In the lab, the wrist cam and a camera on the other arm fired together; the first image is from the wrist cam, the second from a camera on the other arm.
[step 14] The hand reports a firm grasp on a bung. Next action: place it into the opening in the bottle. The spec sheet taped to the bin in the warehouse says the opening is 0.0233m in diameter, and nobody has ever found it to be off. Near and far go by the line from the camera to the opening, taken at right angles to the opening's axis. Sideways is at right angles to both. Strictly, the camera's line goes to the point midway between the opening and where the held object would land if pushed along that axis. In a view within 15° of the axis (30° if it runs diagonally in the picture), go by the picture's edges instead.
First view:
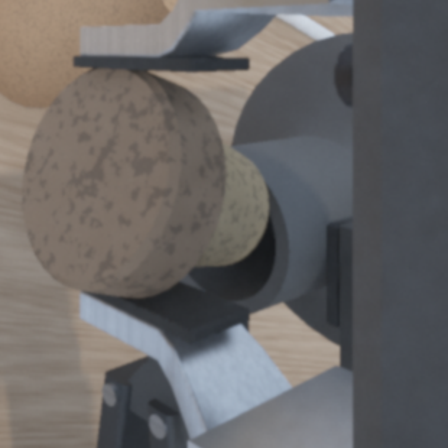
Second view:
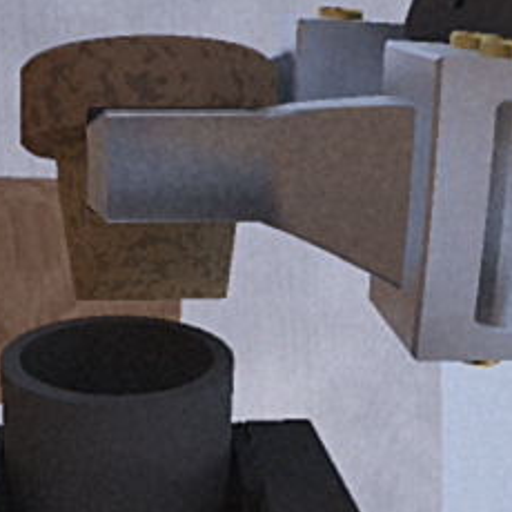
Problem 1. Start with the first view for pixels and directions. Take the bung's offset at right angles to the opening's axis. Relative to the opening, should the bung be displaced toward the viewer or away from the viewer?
Away from the viewer

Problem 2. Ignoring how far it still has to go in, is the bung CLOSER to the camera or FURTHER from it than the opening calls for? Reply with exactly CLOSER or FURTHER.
CLOSER

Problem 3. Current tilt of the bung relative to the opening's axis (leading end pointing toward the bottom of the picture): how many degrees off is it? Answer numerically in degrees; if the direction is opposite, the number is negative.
17

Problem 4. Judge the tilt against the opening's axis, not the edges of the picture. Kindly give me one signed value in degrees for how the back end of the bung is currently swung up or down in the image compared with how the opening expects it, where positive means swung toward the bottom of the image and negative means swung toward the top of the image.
-17°

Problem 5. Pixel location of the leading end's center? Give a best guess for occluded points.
(218, 206)

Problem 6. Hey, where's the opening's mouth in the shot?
(217, 231)

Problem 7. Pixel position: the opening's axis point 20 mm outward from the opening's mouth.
(133, 252)

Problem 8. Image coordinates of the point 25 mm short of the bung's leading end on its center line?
(109, 175)

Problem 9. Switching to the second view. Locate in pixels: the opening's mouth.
(116, 355)

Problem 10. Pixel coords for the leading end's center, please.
(151, 298)

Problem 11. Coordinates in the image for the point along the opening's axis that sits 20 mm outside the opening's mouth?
(116, 190)

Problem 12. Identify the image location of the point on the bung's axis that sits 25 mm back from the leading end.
(148, 98)

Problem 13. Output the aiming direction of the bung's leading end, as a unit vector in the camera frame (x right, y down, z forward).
[0.01, 1.00, 0.09]

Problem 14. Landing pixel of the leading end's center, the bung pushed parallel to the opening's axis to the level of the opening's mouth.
(150, 336)

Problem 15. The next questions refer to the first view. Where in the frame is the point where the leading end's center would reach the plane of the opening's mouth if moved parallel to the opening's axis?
(238, 202)

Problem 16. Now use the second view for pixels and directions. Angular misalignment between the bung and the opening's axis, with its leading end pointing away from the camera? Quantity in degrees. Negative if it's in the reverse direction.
-18

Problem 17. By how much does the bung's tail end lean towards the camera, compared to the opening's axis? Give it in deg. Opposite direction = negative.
-18

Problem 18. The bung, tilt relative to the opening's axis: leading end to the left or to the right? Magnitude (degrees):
right, 1°
